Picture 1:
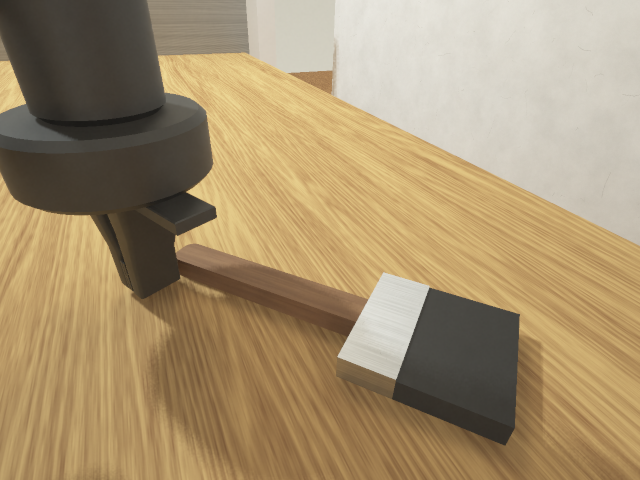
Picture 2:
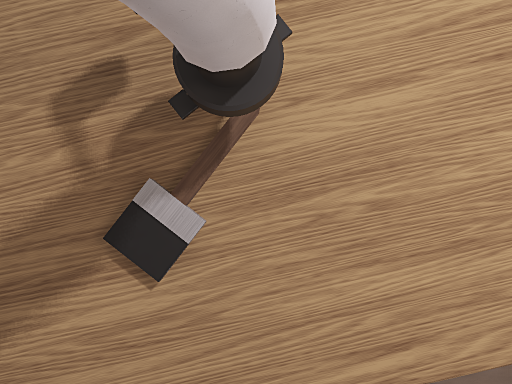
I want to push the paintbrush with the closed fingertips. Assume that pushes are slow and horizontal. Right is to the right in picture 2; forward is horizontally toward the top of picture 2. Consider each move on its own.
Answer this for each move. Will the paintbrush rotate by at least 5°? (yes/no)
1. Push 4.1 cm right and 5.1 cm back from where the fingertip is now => yes
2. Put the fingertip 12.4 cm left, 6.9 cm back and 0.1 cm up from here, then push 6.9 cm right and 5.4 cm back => yes
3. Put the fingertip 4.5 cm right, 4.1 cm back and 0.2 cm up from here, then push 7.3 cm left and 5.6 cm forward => yes
